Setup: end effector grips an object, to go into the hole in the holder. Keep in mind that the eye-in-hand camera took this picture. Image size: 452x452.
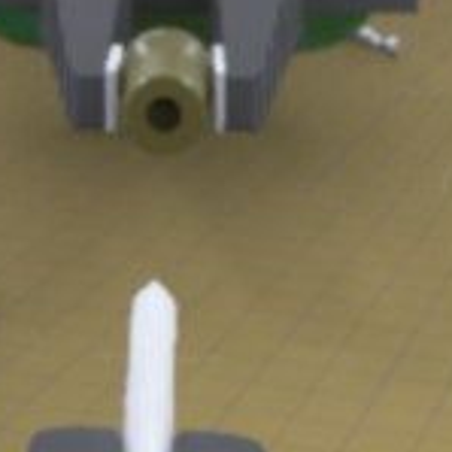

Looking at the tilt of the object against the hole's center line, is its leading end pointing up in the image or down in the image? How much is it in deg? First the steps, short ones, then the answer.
Leading end at (154, 283)
30 mm back along its center line: (148, 425)
If it were straight, that would be at (147, 411)
The difference has a component of 14.8 px down in the image
At about 11.18 px/mm, that's 14.8 / 11.18 = 1.3 mm
Its back end leans asin(1.3 / 30) = 2° that way, so its leading end points up in the image
Final answer: up, 2 deg
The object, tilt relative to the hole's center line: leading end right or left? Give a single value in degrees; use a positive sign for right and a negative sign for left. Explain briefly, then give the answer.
Leading end at (154, 283)
30 mm back along its center line: (148, 425)
If it were straight, that would be at (147, 411)
The difference has a component of 0.5 px right
At about 12.32 px/mm, that's 0.5 / 12.32 = 0.0 mm
Its back end leans asin(0.0 / 30) = 0° that way
Final answer: 0
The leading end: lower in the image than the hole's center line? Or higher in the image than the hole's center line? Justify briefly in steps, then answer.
Leading end at (154, 283), hole at (164, 115)
Gap along the axis ≈ 62.2 mm
Pushed straight in, it lands at (163, 124)
Its miss has a component of 9.3 px down in the image
Scale that way ≈ 7.41 px/mm
Offset = 9.3 / 7.41 = 1.3 mm
Final answer: lower
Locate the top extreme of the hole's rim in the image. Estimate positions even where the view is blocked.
(164, 96)
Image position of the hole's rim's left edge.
(145, 115)
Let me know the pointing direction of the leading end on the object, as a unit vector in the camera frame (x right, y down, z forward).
[0.02, -0.47, 0.88]
